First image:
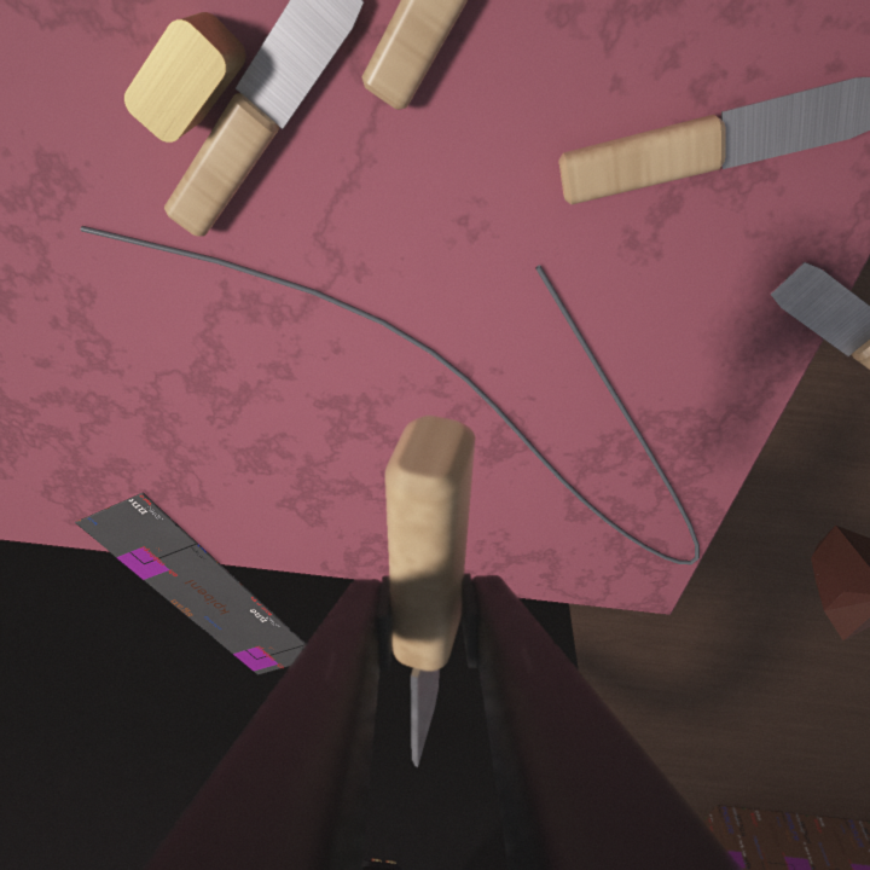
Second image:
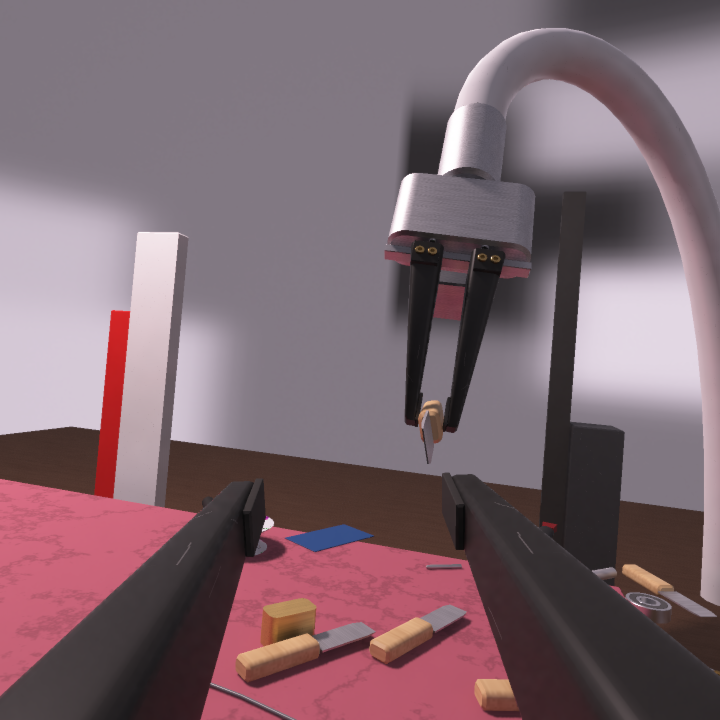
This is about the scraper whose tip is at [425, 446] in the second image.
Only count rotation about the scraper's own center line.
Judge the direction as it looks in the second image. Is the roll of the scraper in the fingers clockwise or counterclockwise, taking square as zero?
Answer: Counterclockwise

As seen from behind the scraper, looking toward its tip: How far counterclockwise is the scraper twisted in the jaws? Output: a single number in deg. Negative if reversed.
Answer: -18
